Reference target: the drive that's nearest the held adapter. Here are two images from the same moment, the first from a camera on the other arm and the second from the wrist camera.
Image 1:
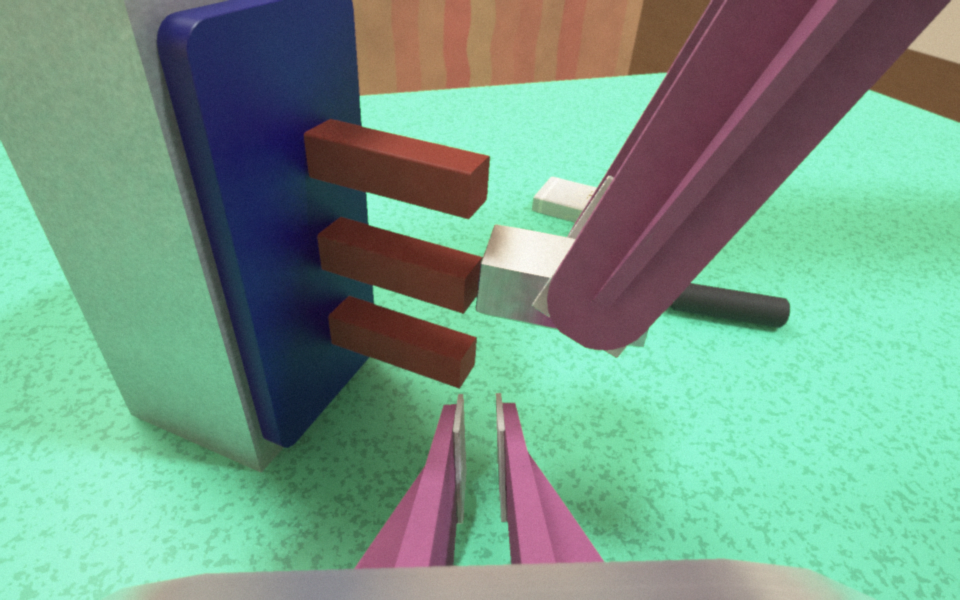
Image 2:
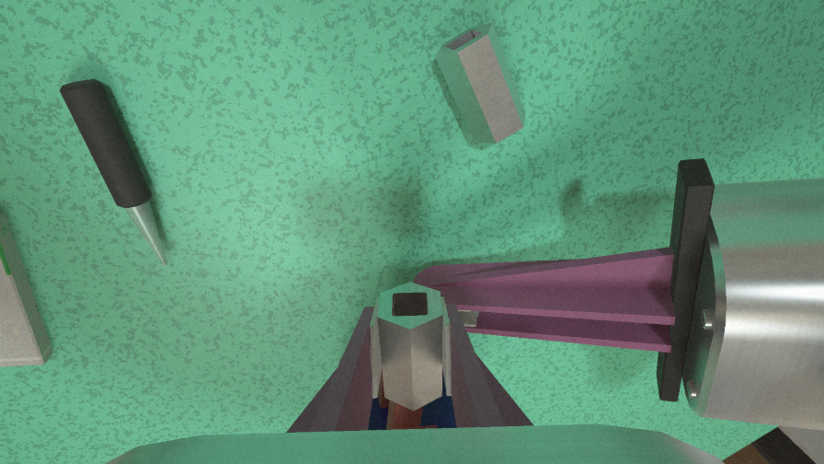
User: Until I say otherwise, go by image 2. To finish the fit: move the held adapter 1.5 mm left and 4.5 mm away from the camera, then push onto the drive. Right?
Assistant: No. Swing the held adapter's rear end 7° right and 2° away from the camera, pivoting on its leading end. Twist it 11° counterclockwise, as seen from its rear end. Then make that move, and slide it straight on.
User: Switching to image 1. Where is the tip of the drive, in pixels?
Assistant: (473, 285)
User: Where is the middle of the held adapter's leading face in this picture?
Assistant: (488, 270)
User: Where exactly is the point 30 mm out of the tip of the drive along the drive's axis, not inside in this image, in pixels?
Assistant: (612, 327)
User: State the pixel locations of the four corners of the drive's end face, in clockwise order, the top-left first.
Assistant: (483, 255), (480, 291), (462, 315), (464, 278)
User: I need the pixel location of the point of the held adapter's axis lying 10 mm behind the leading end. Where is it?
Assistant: (536, 280)
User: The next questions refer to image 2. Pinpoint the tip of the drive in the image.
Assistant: (409, 379)
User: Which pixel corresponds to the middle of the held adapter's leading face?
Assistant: (413, 384)
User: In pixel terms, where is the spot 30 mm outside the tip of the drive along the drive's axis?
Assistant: (419, 307)
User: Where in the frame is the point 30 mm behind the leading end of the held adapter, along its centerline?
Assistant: (410, 311)
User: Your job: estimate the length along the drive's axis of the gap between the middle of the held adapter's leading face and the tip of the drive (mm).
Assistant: 3.1 mm
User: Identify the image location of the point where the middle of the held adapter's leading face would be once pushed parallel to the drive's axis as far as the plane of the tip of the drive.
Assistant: (412, 390)
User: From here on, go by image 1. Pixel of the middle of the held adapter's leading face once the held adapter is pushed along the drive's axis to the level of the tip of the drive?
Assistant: (474, 266)
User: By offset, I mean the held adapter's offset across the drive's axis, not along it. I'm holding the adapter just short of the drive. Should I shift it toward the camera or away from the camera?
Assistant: I should shift it away from the camera.
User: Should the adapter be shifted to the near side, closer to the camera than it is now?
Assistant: No
